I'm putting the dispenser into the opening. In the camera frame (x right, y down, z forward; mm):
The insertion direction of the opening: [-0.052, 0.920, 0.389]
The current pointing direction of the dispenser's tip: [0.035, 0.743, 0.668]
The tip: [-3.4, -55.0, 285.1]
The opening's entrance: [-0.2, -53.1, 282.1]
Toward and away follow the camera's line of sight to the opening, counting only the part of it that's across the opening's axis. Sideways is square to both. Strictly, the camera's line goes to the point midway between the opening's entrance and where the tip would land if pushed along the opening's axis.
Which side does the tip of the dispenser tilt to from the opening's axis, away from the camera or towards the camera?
Away
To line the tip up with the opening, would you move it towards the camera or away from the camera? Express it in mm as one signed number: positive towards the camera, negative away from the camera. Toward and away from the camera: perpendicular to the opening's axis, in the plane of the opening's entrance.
3.5
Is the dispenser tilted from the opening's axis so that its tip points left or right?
Right
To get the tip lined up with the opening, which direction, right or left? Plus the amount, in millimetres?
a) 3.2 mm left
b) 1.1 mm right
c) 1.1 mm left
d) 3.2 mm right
d
